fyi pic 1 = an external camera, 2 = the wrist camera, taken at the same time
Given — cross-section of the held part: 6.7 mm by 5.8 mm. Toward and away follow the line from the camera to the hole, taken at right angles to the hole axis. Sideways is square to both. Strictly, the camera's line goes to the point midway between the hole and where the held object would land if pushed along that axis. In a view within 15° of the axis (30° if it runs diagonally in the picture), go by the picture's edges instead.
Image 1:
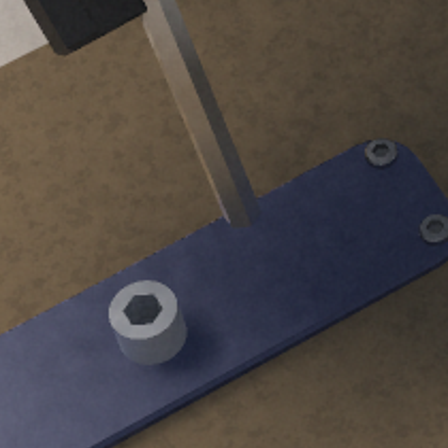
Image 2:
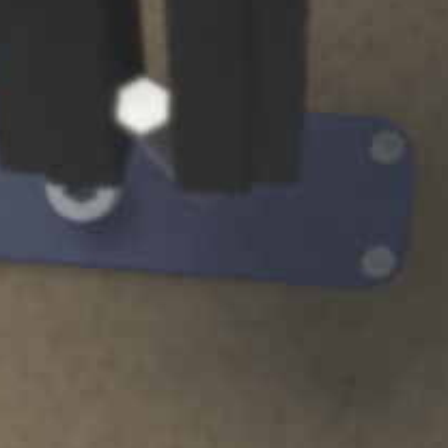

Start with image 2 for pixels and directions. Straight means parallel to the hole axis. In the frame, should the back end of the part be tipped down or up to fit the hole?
down
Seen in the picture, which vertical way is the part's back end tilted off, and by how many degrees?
Up, 7°
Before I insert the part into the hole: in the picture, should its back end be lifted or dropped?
Dropped
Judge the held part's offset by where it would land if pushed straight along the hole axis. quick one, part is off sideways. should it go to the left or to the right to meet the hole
to the left
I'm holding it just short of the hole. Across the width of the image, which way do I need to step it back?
To the left.
